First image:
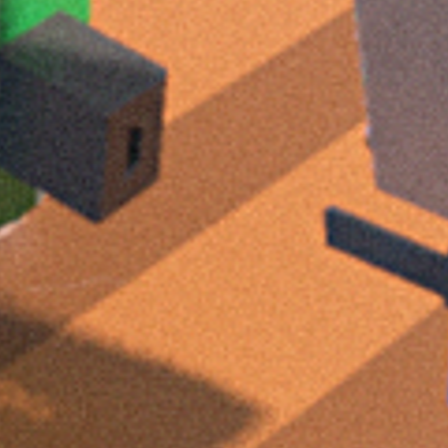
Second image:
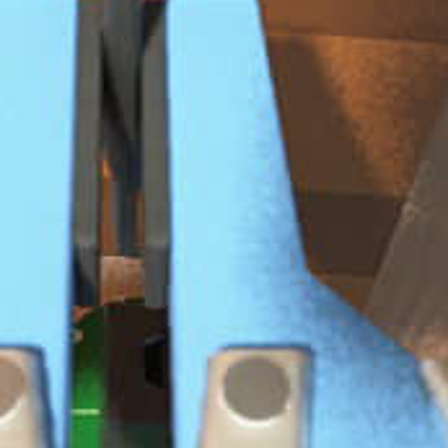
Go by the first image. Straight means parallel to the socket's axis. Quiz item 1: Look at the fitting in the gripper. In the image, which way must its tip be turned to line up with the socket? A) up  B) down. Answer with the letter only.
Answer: A
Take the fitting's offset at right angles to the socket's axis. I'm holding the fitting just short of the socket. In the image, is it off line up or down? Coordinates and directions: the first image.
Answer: up
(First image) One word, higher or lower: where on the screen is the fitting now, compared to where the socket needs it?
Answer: higher
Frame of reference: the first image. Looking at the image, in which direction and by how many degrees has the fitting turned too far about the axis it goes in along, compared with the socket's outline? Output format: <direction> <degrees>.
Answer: counterclockwise 12
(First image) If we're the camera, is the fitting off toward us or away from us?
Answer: away from us
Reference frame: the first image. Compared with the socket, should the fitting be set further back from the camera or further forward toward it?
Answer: Further forward
